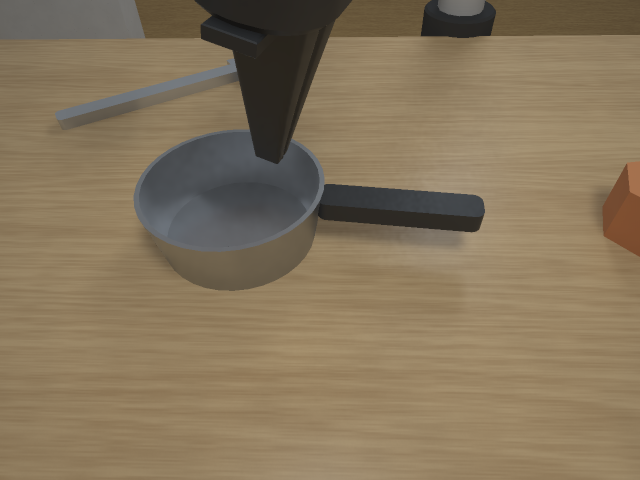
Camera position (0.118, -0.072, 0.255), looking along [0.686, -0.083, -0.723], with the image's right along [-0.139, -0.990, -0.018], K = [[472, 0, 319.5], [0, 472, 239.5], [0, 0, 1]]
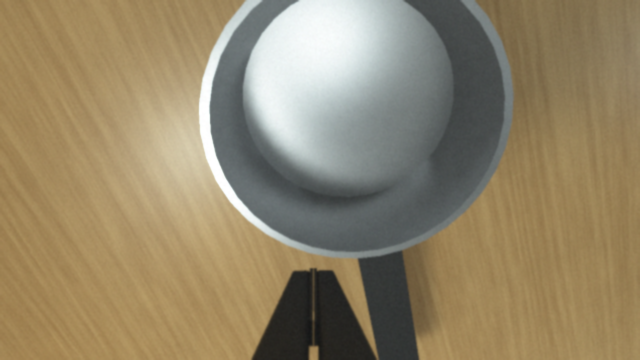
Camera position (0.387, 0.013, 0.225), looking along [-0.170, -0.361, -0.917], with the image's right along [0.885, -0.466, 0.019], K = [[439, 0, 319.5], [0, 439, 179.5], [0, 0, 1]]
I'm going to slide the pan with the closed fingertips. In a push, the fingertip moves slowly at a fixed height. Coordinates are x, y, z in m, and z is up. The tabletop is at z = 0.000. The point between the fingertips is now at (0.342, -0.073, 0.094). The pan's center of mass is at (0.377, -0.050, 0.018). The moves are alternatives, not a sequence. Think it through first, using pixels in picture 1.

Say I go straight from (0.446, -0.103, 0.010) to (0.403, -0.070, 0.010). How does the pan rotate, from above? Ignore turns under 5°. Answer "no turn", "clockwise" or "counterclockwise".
Center of mass: (247, 215)
Path: (308, 160) to (272, 197)
Looking along the push, its line passes 0.001 m right of the center of mass.
That leaves almost no lever to turn it.
Answer: no turn

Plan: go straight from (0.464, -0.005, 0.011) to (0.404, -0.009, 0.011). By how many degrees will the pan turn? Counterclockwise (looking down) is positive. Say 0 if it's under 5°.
Center of mass: (247, 215)
Path: (192, 157) to (193, 203)
Looking along the push, its line passes 0.039 m right of the center of mass.
Pushing on the right turns it counterclockwise.
Answer: 24

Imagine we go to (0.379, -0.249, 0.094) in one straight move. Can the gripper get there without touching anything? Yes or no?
Path of the gripper's tip: (271, 154) to (535, 94)
Height above the table: 0.094 m to 0.094 m
Nothing is in the way.
Answer: Yes
